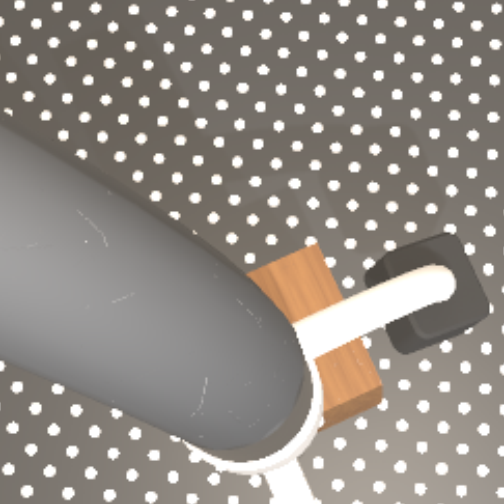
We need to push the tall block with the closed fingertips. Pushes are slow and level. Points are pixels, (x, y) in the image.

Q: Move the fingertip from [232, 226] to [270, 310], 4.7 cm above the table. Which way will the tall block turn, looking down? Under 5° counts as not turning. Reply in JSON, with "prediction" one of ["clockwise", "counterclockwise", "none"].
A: {"prediction": "counterclockwise"}
